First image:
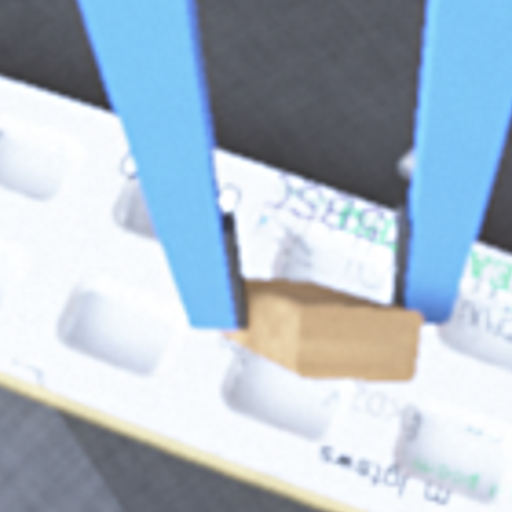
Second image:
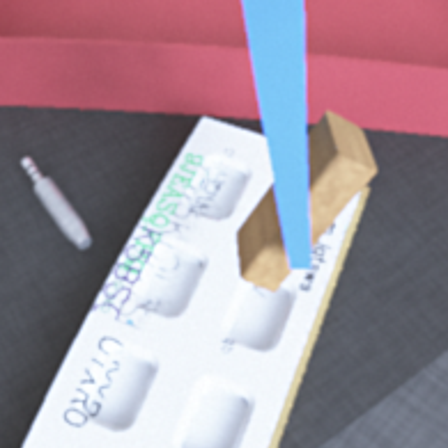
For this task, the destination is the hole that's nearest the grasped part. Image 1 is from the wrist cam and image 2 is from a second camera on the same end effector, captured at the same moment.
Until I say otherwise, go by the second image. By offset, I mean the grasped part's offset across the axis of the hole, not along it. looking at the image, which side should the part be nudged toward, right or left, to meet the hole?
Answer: right
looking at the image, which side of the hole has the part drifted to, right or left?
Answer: left
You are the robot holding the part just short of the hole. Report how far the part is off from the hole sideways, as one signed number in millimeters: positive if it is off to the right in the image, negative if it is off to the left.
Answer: -2 mm
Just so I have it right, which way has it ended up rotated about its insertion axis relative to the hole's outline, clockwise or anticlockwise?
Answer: Anticlockwise
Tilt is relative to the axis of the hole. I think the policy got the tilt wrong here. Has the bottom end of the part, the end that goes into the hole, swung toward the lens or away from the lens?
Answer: toward
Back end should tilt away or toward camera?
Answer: toward
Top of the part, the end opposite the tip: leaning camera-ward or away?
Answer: Away
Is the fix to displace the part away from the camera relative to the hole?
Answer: Yes
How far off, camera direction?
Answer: 5 mm too close to the camera.
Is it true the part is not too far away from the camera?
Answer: Yes
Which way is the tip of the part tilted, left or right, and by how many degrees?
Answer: Left, 27 degrees
